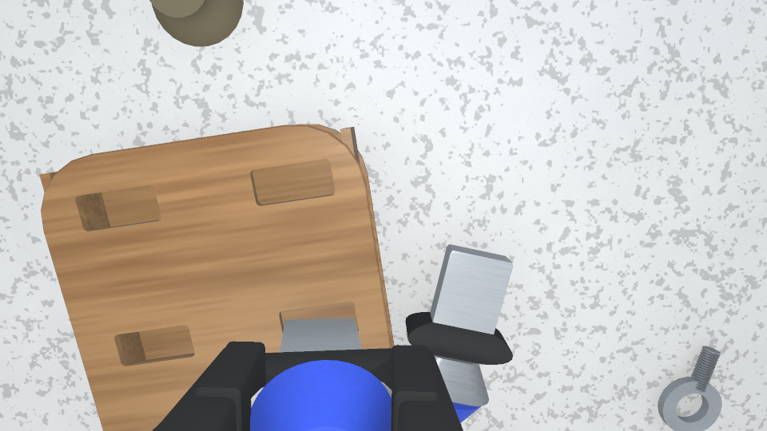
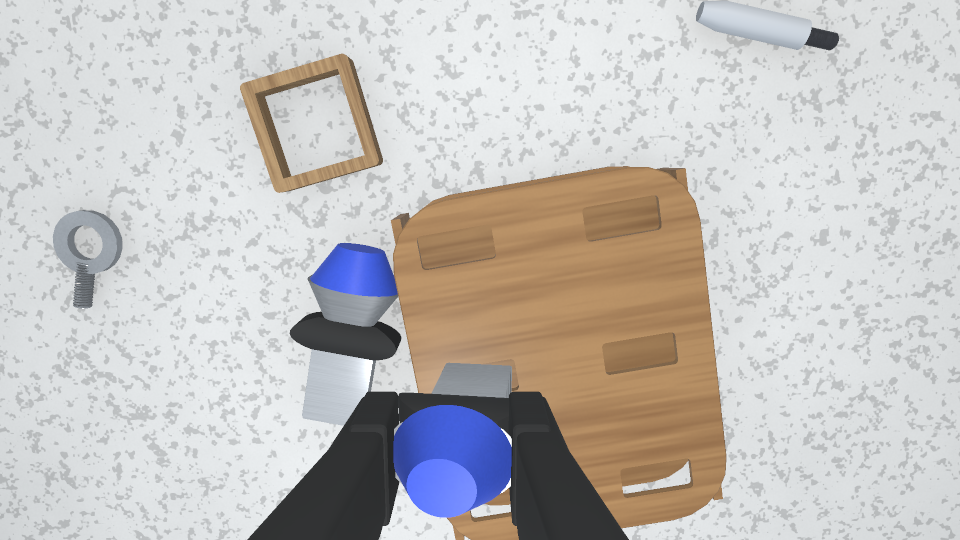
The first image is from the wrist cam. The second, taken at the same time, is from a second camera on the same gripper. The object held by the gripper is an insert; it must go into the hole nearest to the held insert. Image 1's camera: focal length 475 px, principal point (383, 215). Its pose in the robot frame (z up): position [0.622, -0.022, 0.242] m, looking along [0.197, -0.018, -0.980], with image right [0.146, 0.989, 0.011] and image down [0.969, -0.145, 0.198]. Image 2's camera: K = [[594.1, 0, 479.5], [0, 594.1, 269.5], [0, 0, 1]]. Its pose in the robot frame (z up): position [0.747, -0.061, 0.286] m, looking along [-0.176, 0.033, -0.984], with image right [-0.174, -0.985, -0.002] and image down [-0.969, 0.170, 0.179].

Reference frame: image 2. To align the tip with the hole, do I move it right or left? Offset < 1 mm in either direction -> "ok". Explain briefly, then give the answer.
Tip at (479, 375), hole at (481, 380)
Gap along the axis ≈ 1.6 mm
Pushed straight in, it lands at (479, 374)
Its miss has a component of 1.9 px left
Scale that way ≈ 3.12 px/mm
Offset = 1.9 / 3.12 = 0.6 mm
So: ok
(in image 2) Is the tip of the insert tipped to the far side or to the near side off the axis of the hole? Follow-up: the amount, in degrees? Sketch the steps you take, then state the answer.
Tip at (479, 375)
50 mm back along its center line: (450, 460)
If it were straight, that would be at (478, 451)
The difference has a component of 10.6 px to the far side
At about 3.95 px/mm, that's 10.6 / 3.95 = 2.7 mm
Its tail end leans asin(2.7 / 50) = 3° that way, so its tip points to the near side
So: near side, 3 deg
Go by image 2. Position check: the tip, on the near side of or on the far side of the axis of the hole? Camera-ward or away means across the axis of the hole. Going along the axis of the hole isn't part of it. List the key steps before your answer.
Image 2: tip at (479, 375), hole at (481, 380)
Image 1: tip at (320, 331), hole at (318, 322)
Let g be the gap along the axis, d the offset away from image 2's camera, and s the offset to the right in image 2
s ≈ -0.6 mm
In image 2 it looks -1.4 mm out along the axis: 0.36 g + 0.93 d = -1.4
In image 1 it looks 2.4 mm out along the axis: 0.42 g - 0.88 d + 0.23 s = 2.4
Solving: g = 1.6 mm, d = -2.1 mm
So: near side
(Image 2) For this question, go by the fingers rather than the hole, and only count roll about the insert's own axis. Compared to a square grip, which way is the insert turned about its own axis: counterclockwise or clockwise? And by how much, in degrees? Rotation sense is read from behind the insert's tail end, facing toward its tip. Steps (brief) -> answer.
Across its tip, its midline runs from (448, 374) to (510, 377)
Square in the fingers, that would run from (448, 374) to (510, 377)
So it's rolled about 0°
So: 0 deg
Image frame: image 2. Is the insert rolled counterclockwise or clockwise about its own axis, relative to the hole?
clockwise
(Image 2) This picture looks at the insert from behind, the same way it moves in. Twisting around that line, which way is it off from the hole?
Clockwise.
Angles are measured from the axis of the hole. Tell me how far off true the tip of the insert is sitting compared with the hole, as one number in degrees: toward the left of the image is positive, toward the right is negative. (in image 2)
-7°
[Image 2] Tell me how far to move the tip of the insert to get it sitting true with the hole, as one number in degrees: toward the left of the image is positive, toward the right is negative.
7°
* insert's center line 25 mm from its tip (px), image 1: (321, 369)
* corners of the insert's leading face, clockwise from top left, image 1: (286, 319), (352, 317), (352, 342), (287, 344)
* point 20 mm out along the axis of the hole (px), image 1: (309, 354)
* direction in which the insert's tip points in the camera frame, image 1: [-0.14, -0.15, 0.98]
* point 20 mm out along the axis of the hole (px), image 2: (480, 405)
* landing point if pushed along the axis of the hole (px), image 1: (320, 328)
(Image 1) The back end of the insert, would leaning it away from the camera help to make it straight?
Yes
